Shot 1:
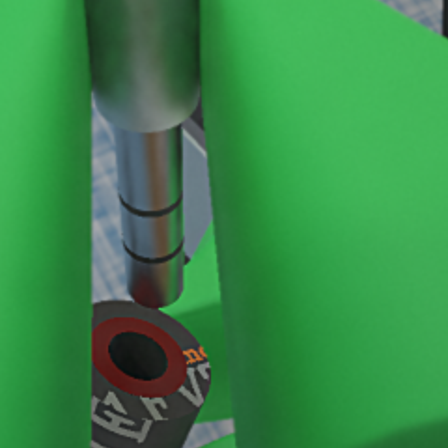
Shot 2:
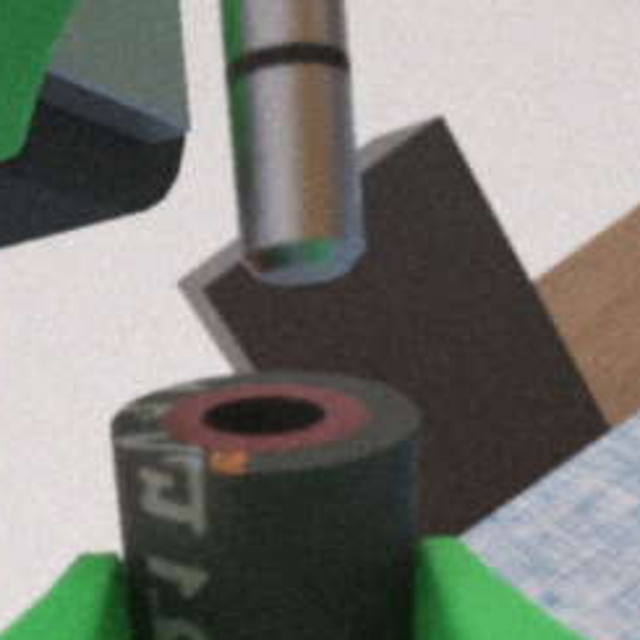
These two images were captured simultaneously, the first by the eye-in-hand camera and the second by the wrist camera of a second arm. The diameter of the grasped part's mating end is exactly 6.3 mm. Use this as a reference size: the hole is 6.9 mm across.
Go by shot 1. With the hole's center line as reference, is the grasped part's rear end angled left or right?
left
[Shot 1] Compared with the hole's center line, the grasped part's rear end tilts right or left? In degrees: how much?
left, 13.4 degrees
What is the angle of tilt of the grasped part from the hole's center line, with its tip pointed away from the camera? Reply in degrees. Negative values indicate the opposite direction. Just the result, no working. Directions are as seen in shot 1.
20.1
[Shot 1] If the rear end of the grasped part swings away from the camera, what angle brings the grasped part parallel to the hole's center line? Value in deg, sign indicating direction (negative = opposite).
20.1
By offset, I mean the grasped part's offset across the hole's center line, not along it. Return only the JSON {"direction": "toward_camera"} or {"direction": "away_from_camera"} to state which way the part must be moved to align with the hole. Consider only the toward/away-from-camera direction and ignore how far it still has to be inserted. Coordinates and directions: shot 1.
{"direction": "toward_camera"}
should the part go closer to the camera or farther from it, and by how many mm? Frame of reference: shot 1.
closer to the camera, 2 mm
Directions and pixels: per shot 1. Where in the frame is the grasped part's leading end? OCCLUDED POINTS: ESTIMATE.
(155, 288)
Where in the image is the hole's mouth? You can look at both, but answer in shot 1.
(138, 355)
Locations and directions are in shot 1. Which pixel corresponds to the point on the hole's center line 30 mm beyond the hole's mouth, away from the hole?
(226, 136)
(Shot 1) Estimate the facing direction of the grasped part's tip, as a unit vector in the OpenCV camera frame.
[0.07, 0.75, 0.65]
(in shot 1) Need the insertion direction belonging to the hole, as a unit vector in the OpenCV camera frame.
[-0.27, 0.86, 0.43]
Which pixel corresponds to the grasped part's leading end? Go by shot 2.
(303, 274)
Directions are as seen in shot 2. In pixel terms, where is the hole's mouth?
(264, 416)
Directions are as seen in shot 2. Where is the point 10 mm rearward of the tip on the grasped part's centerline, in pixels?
(287, 67)
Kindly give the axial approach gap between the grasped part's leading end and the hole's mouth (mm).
8 mm
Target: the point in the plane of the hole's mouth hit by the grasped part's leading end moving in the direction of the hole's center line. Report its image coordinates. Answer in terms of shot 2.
(306, 421)
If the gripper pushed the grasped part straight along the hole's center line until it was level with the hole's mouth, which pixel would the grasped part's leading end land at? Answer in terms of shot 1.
(135, 338)
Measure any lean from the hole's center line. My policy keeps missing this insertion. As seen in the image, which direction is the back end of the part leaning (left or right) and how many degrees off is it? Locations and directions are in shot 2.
Left, 3.1 degrees
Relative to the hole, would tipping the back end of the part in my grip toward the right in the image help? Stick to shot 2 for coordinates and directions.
Yes
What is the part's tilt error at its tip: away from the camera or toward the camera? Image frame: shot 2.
The tip is off by 23.9° toward the camera.
